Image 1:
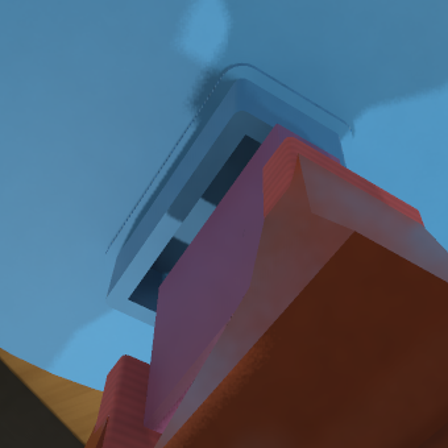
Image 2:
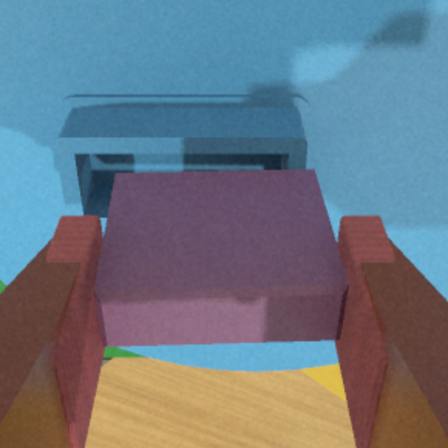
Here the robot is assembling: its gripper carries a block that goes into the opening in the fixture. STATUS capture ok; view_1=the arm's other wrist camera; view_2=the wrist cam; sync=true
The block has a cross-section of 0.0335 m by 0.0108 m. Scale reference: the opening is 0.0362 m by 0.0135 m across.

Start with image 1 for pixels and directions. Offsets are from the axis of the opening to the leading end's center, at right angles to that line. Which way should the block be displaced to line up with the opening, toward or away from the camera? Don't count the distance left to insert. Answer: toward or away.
away
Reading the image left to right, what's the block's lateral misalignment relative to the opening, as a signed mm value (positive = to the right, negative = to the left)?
+3.7 mm
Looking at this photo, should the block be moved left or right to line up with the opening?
It should be moved left.
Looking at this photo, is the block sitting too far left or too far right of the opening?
It's sitting too far right.
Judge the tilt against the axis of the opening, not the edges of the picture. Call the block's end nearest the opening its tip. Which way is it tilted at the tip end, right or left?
left
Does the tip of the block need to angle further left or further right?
Further right
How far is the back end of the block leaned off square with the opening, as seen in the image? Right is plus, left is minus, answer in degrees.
2°
